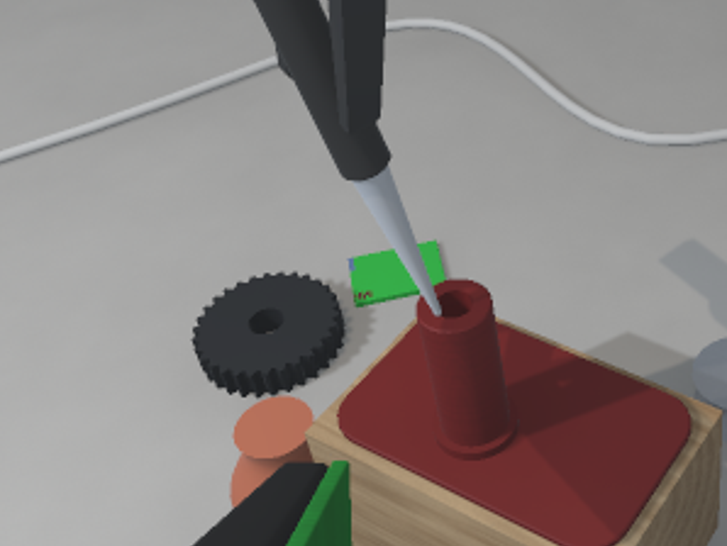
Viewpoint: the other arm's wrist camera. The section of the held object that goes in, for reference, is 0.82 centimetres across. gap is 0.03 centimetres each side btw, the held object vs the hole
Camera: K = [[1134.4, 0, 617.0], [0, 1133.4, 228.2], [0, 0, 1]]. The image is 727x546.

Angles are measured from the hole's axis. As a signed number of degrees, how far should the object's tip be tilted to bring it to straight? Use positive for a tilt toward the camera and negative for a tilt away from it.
-10°

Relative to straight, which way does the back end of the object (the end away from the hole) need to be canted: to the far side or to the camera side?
Camera side

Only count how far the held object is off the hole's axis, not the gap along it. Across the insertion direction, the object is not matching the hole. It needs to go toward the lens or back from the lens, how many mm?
Back from the lens, 2 mm.

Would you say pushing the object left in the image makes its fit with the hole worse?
Yes

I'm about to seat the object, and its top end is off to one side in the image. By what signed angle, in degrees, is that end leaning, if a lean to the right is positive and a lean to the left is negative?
-12°

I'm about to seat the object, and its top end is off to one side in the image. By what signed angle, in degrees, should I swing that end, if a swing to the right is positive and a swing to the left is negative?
12°

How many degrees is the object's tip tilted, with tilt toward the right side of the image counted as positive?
12°
